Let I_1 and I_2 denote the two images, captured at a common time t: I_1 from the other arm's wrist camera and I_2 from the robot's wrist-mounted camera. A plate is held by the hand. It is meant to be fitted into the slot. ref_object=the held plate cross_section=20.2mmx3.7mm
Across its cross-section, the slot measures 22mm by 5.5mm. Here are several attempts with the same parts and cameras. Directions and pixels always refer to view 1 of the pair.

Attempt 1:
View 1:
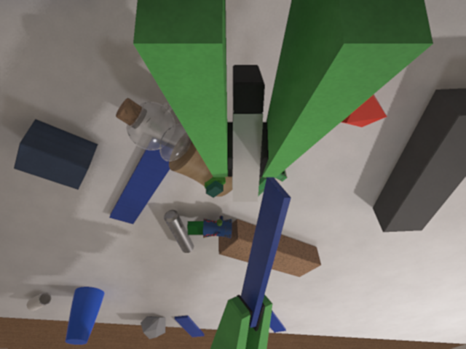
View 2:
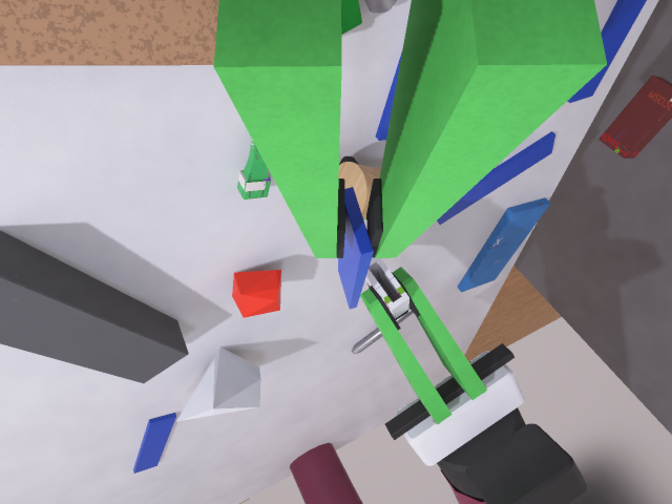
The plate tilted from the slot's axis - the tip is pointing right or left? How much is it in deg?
right, 7°
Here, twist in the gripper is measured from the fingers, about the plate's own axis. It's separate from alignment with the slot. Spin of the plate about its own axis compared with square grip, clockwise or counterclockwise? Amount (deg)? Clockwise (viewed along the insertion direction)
counterclockwise, 16°
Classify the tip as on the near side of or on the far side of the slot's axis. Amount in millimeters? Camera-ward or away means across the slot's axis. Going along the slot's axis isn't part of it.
far side, 8.7 mm
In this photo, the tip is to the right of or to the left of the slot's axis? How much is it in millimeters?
right, 16.5 mm
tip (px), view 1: (278, 186)
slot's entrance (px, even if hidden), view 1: (243, 184)
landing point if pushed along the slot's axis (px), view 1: (279, 176)

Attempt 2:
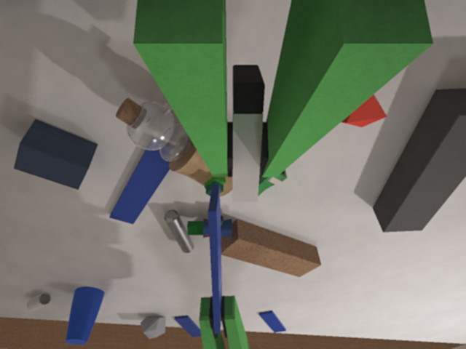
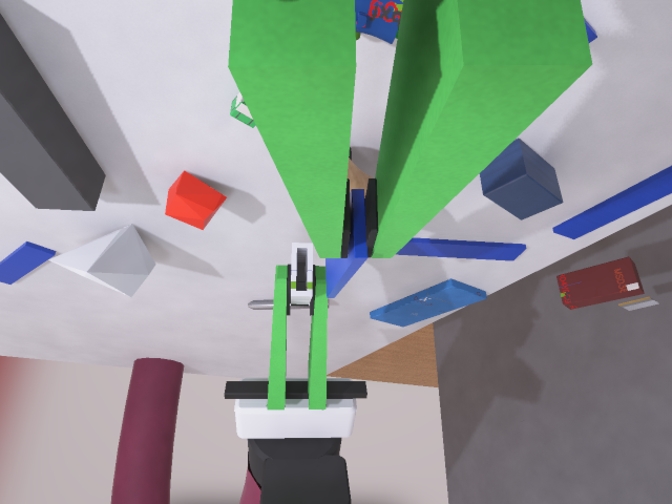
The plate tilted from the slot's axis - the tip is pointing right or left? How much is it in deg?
0°
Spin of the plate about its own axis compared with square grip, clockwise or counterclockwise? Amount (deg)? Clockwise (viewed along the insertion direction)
counterclockwise, 2°
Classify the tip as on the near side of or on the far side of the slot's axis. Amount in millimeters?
near side, 4.7 mm
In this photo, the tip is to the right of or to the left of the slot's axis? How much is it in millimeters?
left, 13.8 mm
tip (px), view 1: (214, 196)
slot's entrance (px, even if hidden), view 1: (243, 184)
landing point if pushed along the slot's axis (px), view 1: (213, 189)

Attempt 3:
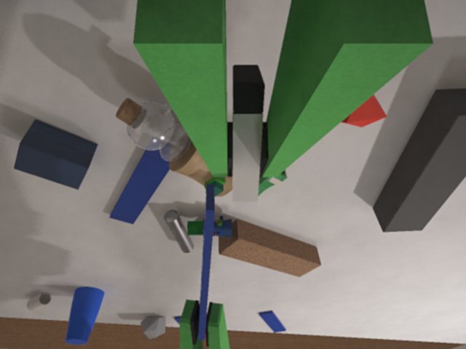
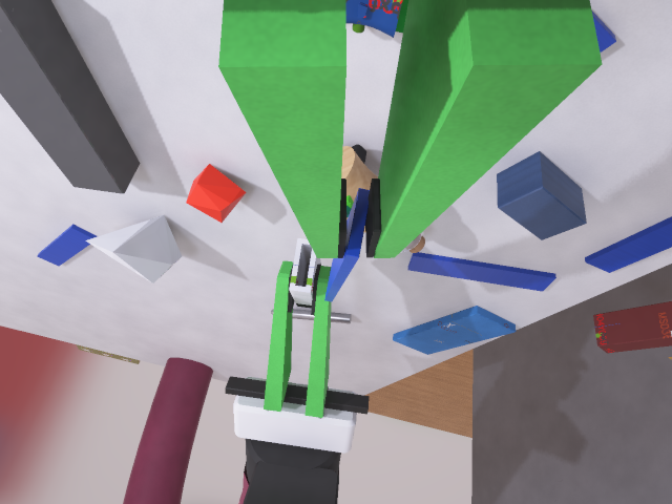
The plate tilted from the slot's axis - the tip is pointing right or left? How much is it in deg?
right, 5°
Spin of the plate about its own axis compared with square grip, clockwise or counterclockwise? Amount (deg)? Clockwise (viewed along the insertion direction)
clockwise, 11°
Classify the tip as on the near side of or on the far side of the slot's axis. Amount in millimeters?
near side, 6.8 mm
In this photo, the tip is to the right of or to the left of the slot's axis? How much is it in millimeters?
left, 15.4 mm
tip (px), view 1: (210, 196)
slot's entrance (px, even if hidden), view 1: (243, 184)
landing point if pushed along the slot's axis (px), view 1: (210, 192)

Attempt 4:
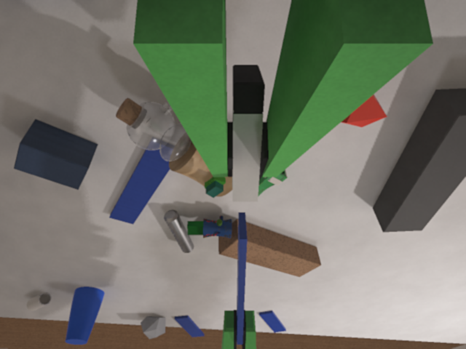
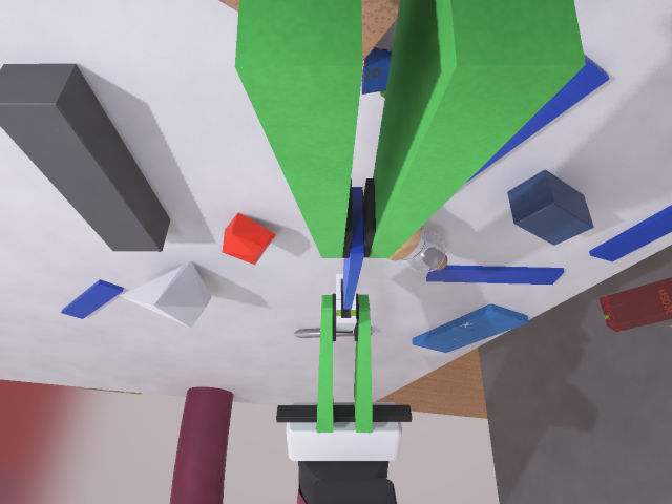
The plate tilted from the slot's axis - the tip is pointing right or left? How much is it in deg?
0°
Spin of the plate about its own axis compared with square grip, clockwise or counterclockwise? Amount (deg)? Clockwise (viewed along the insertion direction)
0°
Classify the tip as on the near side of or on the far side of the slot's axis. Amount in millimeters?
0.0 mm
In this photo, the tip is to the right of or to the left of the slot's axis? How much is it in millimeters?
0.0 mm
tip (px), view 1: (242, 224)
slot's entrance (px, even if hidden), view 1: (243, 184)
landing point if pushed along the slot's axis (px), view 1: (243, 184)
